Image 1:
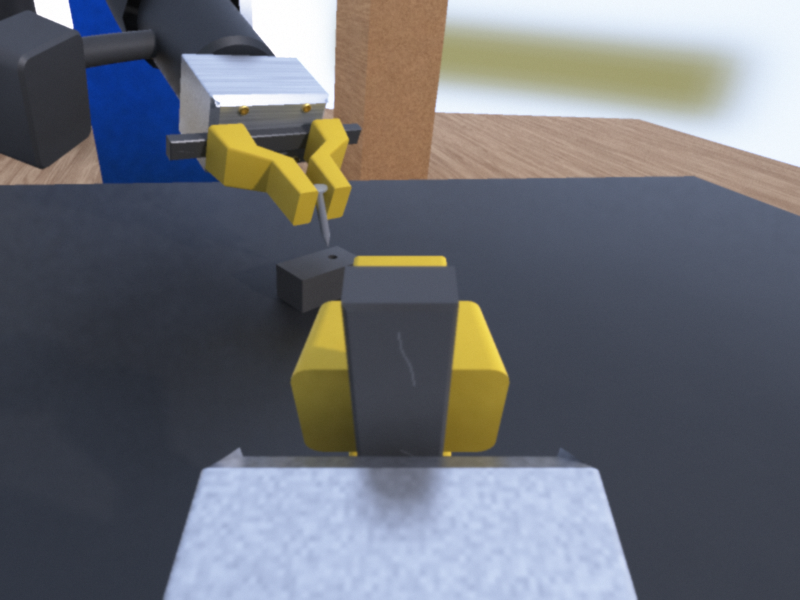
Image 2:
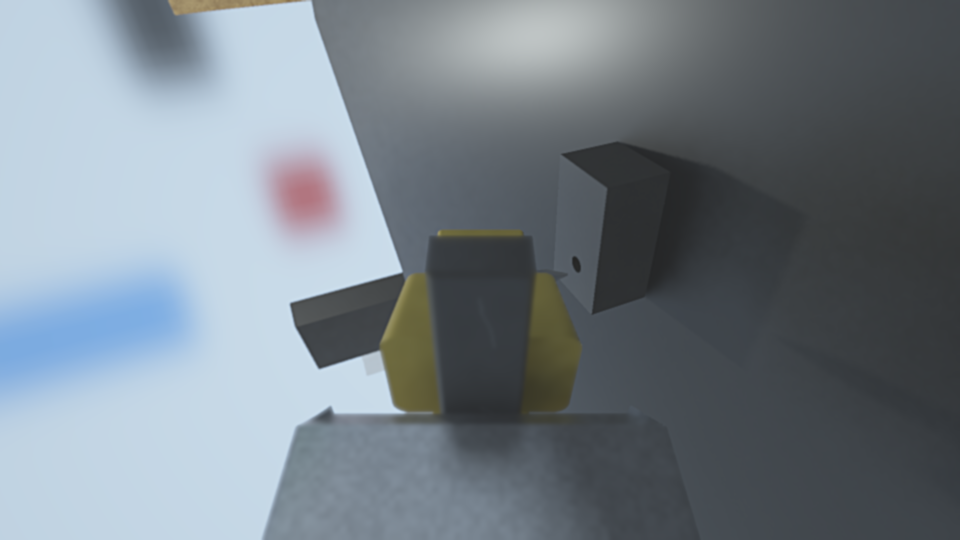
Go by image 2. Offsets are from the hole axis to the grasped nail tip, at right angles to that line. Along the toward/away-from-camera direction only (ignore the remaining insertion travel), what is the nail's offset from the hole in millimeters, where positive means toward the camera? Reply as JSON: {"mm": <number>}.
{"mm": 2.9}
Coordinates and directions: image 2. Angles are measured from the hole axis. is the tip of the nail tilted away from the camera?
yes
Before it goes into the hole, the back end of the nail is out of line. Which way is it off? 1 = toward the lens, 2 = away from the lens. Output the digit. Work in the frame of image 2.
1
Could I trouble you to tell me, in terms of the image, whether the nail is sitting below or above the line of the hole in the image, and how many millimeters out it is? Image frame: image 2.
Below, 1.9 mm
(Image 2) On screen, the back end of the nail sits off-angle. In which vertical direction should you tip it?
Down
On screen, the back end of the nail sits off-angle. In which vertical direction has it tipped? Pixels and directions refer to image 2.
Up
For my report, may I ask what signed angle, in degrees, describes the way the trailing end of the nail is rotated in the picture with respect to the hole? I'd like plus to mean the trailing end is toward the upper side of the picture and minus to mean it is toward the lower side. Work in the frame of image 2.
+8°
